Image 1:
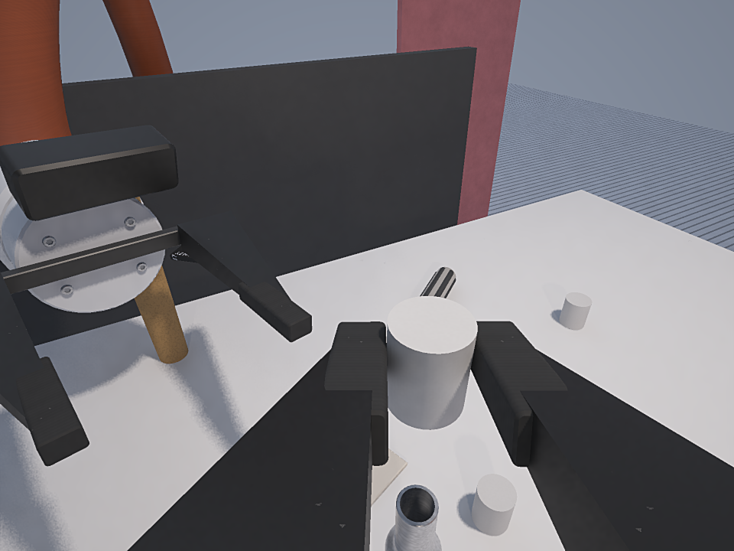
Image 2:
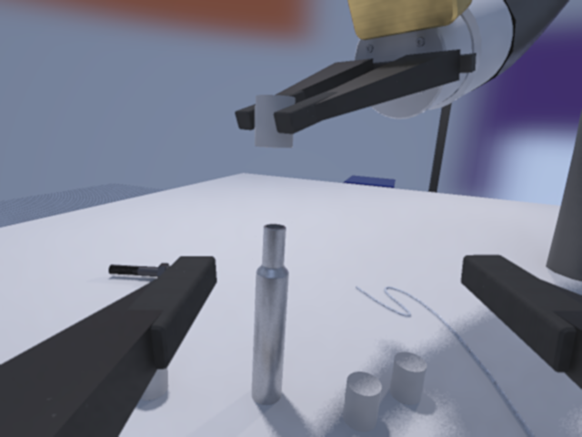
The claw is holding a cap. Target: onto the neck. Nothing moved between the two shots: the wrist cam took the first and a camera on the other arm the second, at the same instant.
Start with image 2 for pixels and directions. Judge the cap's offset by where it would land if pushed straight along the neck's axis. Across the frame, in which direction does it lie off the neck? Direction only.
left
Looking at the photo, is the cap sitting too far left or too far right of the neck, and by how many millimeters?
Too far left, 2.5 mm
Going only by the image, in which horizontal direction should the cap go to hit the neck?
Rightward
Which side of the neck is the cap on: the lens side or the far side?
the lens side
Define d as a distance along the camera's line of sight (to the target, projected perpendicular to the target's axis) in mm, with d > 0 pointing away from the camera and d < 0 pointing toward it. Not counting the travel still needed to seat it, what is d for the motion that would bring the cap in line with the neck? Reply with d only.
2.3
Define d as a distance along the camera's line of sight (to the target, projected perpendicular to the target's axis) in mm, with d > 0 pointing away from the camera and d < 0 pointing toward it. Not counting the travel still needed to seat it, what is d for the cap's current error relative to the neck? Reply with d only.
-2.3
